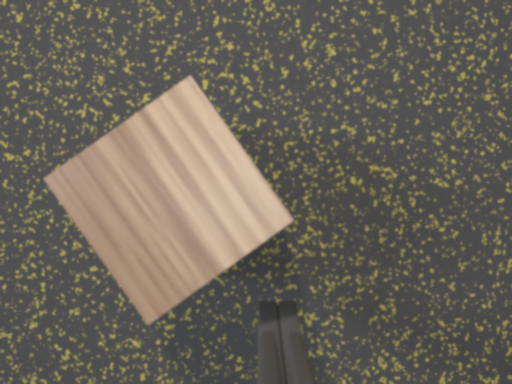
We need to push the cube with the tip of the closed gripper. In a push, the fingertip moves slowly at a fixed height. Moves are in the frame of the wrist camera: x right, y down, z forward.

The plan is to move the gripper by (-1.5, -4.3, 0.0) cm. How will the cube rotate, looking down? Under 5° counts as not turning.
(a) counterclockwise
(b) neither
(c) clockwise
a

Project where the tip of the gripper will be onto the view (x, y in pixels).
(236, 197)

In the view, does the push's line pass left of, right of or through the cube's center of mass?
Right of it

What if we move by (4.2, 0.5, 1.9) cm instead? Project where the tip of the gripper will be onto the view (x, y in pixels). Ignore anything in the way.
(366, 302)

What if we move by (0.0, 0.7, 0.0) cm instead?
(276, 331)

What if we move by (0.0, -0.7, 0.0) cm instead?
(276, 293)

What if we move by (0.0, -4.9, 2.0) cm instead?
(272, 182)
